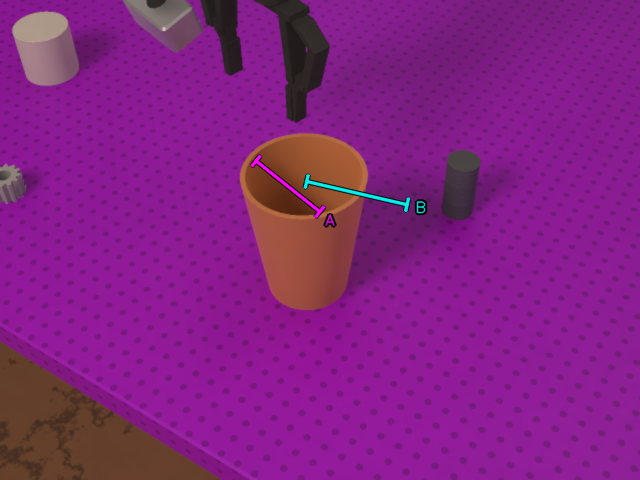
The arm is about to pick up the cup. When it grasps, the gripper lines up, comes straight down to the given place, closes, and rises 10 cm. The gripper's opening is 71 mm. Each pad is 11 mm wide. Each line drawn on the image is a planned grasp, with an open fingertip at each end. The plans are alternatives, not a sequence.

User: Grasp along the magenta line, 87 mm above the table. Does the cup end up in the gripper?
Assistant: Yes

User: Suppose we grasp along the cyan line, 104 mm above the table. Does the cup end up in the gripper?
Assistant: Yes.

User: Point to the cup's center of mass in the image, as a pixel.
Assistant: (306, 232)
